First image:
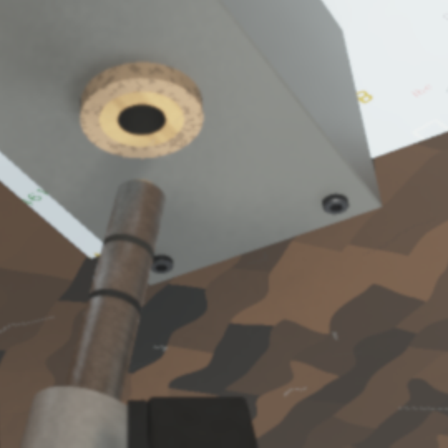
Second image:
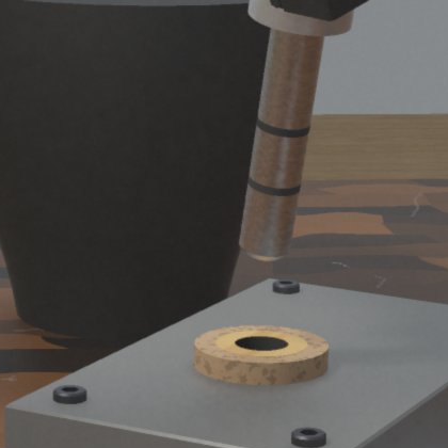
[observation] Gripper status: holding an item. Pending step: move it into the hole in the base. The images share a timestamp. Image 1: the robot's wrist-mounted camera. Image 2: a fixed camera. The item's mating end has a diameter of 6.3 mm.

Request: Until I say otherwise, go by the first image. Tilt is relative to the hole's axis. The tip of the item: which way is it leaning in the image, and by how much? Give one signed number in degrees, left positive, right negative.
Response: -12°
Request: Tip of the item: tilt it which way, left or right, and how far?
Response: 12° to the left
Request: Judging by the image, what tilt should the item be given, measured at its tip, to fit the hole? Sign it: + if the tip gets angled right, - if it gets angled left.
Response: -12°
